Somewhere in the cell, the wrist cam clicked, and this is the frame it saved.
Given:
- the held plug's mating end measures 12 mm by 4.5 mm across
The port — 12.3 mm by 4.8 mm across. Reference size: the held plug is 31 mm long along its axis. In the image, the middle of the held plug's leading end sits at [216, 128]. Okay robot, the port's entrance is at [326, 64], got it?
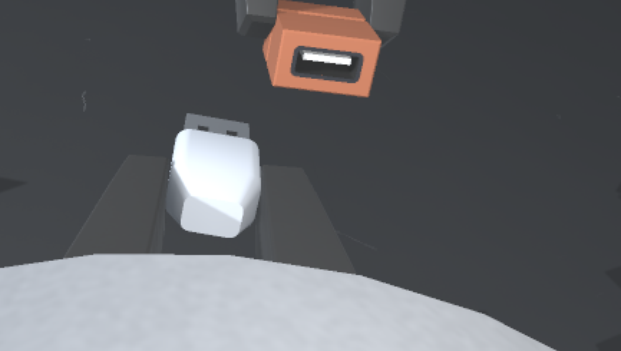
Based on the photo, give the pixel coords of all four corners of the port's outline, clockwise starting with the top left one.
[298, 49], [360, 57], [354, 79], [294, 72]

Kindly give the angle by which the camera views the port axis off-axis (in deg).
23

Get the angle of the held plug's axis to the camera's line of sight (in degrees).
26

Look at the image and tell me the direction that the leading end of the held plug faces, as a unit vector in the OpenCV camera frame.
[0.06, -0.36, 0.93]

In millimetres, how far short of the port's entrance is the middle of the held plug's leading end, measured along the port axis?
10.4 mm

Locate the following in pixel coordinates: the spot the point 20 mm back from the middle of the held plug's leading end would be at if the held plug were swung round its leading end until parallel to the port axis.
[219, 181]

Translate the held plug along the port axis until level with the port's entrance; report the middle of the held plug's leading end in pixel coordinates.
[214, 106]

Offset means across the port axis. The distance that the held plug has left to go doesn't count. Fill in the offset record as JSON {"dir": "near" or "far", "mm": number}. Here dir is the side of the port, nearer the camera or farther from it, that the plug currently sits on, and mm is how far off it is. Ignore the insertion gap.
{"dir": "far", "mm": 2.7}

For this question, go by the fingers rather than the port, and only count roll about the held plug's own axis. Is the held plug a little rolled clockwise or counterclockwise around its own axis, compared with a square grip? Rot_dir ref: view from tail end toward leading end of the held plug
clockwise

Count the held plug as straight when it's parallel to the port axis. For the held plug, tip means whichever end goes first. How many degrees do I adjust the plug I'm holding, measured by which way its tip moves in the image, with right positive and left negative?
-3°

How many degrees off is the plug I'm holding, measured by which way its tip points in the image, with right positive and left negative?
3°

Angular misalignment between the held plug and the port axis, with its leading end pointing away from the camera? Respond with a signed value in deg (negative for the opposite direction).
1
